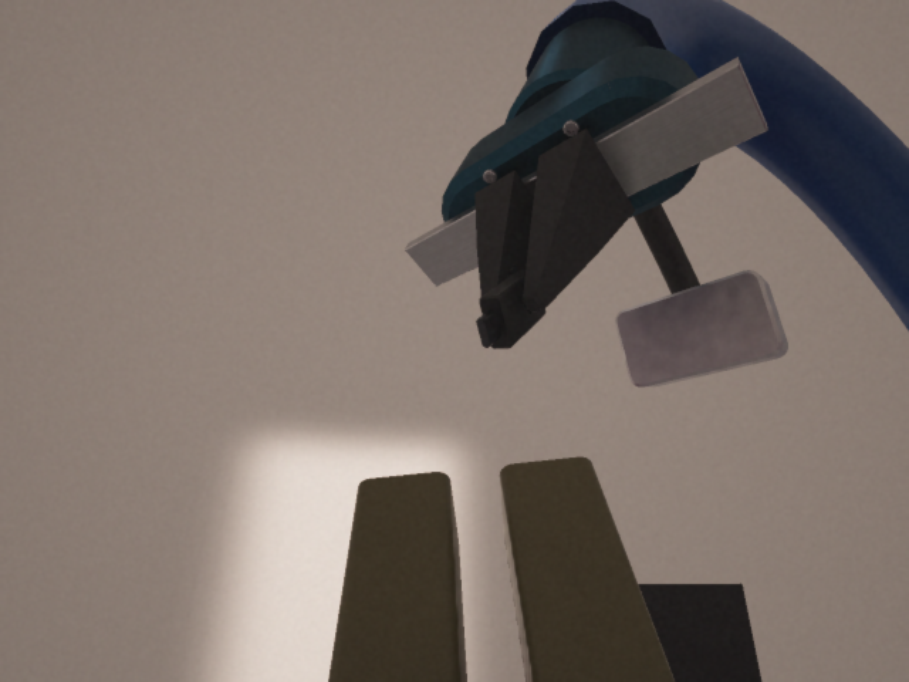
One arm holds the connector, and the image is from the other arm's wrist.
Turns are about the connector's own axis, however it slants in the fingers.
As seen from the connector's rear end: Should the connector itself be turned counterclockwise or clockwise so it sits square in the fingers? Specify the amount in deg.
14 degrees clockwise

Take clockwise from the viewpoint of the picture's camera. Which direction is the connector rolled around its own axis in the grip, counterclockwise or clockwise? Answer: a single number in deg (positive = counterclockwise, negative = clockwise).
-14

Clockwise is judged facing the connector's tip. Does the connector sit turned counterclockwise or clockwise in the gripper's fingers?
Clockwise
